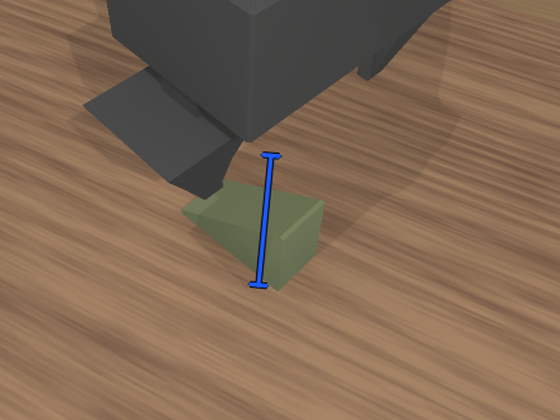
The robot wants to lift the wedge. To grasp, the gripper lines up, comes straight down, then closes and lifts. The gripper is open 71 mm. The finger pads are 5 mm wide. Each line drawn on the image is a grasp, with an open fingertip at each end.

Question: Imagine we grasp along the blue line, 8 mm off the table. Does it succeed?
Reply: Yes
